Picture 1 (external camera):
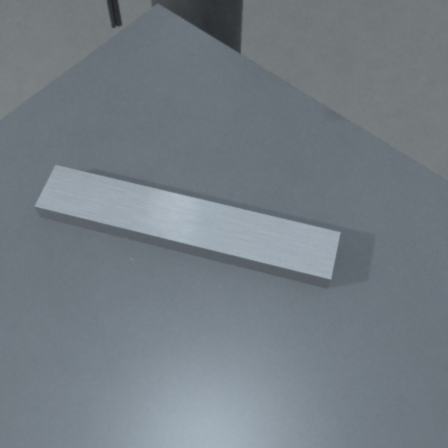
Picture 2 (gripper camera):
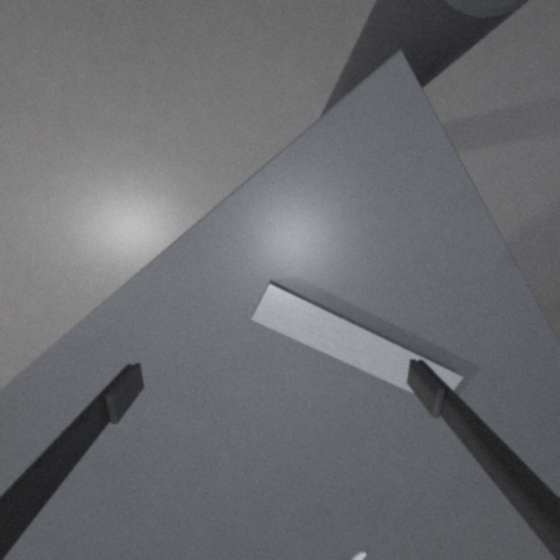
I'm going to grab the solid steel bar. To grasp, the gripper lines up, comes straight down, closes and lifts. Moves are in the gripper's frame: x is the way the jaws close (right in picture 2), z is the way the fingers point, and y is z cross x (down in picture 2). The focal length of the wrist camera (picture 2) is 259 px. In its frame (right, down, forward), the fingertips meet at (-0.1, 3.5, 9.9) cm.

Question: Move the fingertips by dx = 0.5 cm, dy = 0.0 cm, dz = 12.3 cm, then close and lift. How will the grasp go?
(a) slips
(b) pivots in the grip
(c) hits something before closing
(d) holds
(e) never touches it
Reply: a
